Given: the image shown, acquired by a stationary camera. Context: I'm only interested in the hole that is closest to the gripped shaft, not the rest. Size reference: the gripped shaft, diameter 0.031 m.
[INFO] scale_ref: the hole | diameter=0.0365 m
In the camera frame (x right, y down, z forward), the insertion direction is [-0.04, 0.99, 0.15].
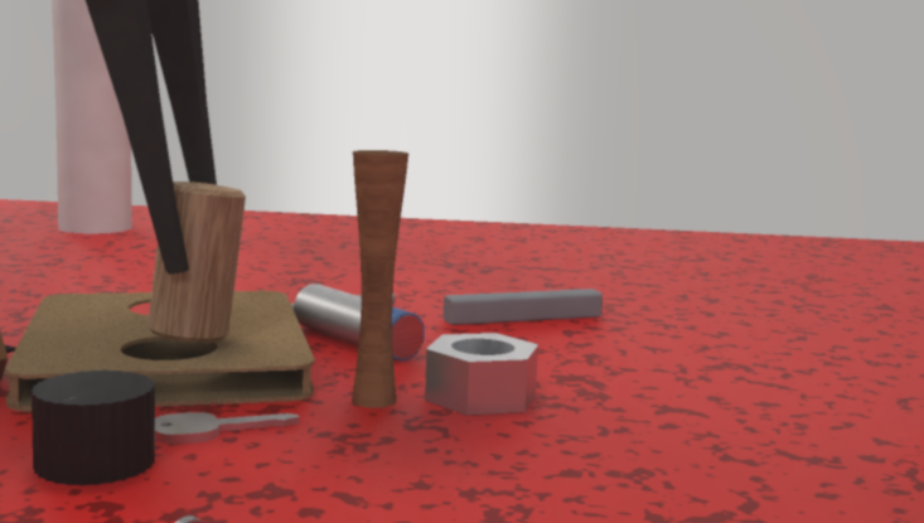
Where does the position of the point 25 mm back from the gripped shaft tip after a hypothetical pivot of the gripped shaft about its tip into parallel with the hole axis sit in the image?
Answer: [188, 271]

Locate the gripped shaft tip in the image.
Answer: [188, 334]

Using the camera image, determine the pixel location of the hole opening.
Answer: [169, 347]

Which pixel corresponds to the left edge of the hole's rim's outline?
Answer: [120, 348]

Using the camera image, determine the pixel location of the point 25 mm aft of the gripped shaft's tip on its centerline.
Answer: [195, 271]

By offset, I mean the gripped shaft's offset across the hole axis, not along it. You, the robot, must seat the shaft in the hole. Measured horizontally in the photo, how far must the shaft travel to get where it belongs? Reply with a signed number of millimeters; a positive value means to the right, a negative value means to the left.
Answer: -7 mm

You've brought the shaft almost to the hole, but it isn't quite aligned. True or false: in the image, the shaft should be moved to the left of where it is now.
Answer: True

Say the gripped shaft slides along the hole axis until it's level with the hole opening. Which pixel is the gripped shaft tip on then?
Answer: [188, 345]

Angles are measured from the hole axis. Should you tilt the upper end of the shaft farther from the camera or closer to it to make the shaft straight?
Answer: closer

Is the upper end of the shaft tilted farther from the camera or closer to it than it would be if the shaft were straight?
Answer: farther

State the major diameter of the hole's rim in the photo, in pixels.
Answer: 97

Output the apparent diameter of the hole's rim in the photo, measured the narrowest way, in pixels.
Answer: 25

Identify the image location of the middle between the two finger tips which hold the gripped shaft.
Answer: [197, 263]

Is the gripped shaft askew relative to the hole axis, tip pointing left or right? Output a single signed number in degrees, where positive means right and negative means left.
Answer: -7

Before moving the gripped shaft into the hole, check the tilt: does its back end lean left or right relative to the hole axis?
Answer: Right

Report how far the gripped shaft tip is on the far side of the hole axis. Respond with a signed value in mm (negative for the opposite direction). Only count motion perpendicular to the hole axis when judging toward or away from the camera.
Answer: 3

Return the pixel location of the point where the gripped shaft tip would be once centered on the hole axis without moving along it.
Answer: [169, 336]
